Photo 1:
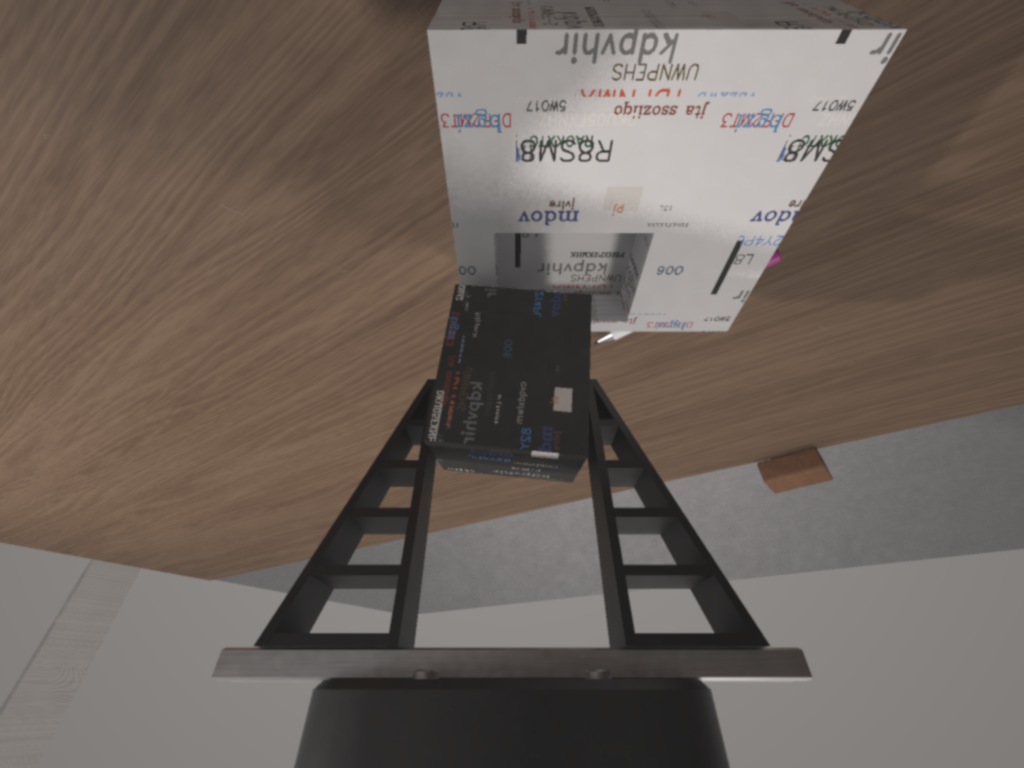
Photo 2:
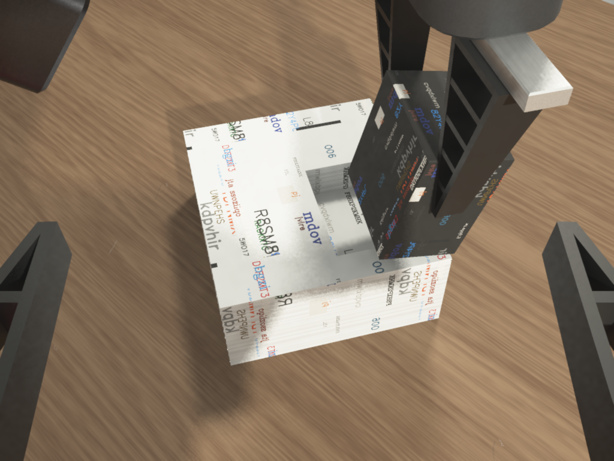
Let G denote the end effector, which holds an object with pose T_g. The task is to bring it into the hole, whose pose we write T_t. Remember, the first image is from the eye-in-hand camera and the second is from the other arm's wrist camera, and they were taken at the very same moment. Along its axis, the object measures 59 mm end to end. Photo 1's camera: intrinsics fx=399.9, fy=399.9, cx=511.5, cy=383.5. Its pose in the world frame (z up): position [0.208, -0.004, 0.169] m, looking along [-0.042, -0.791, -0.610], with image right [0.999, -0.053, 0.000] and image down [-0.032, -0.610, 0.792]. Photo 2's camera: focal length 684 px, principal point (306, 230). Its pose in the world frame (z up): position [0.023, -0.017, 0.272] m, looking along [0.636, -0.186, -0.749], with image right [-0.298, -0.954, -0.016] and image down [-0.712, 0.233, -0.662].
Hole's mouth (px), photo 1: (567, 282)
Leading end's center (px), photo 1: (522, 316)
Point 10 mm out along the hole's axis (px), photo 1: (569, 299)
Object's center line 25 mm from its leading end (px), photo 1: (516, 373)
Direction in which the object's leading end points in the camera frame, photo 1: [0.10, -0.90, 0.43]
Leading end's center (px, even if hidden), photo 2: (399, 212)
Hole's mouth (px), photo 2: (363, 202)
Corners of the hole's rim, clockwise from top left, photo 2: (305, 170), (386, 155), (427, 237), (336, 256)
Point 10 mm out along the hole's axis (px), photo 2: (364, 186)
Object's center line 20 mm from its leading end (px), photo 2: (414, 182)
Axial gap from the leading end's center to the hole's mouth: 0.8 cm
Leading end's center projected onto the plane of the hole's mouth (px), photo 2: (397, 224)
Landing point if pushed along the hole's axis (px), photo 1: (522, 303)
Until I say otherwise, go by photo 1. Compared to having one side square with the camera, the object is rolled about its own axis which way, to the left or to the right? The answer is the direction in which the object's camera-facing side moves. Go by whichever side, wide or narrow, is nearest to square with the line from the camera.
Left
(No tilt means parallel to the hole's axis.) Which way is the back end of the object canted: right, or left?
It's canted left.
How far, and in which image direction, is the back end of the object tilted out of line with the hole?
7° to the left
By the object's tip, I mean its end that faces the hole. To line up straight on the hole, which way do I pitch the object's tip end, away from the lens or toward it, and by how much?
Away from the lens, 11°
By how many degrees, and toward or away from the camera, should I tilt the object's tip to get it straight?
11 degrees, away from the camera.
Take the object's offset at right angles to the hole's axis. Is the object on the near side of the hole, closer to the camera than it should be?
No
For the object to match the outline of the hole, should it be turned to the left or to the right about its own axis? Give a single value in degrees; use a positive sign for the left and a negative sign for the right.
0
